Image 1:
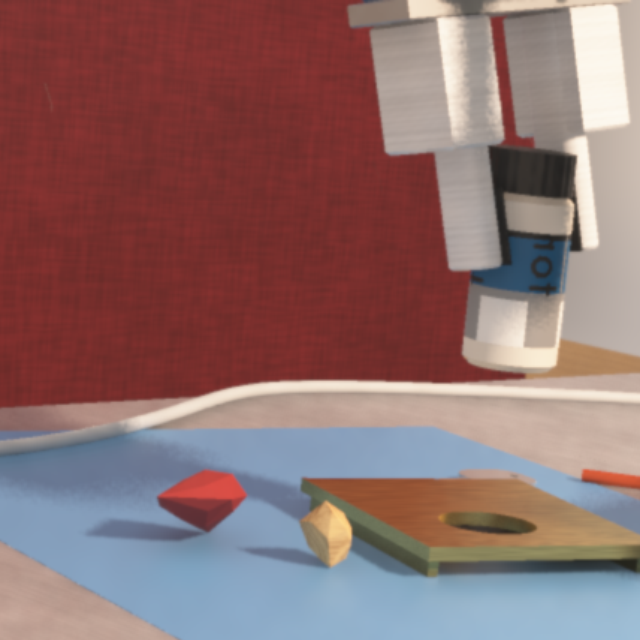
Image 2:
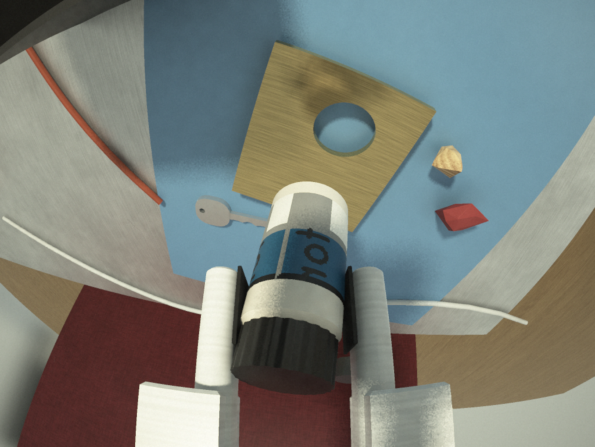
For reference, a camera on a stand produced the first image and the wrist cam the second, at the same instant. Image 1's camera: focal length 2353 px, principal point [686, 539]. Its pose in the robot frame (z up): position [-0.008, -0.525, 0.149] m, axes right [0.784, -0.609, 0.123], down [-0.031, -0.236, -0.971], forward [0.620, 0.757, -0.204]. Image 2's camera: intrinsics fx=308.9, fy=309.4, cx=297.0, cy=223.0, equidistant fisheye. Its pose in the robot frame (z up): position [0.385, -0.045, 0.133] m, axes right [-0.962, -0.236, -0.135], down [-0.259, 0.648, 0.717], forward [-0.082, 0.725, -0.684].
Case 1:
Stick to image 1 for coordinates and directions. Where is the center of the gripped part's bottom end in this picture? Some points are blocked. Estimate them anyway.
[508, 365]
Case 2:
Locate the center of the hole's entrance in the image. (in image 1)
[488, 522]
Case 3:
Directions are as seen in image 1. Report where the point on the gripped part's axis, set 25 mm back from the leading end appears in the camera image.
[518, 279]
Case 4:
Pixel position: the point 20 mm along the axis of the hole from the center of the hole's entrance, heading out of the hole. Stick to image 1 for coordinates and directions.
[495, 454]
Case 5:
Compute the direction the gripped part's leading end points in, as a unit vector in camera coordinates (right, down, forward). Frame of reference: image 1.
[-0.12, 0.97, 0.20]
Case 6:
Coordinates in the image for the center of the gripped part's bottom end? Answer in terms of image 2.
[310, 207]
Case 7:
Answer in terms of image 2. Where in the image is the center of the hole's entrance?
[344, 131]
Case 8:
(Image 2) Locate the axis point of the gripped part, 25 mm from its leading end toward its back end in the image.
[301, 264]
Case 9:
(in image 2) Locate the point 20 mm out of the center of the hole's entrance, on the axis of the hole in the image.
[343, 155]
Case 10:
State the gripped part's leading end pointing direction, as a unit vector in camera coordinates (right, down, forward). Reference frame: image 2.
[0.14, -0.72, 0.68]
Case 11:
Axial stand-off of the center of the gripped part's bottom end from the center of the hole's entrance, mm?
44 mm
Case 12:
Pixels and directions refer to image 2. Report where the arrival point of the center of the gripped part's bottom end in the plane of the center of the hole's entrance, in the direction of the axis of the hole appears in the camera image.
[320, 144]
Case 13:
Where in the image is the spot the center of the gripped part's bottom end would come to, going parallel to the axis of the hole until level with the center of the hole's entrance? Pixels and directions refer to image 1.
[492, 513]
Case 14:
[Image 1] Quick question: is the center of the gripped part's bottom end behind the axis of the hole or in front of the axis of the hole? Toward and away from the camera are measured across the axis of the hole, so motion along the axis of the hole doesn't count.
Behind
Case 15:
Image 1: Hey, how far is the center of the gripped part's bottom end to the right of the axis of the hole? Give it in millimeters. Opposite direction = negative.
1
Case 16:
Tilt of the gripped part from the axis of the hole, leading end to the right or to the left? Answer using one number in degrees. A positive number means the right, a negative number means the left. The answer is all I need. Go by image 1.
-0.1
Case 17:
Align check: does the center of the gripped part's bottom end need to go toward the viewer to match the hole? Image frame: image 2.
Yes
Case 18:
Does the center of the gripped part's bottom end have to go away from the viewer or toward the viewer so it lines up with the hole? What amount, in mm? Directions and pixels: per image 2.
8 mm toward
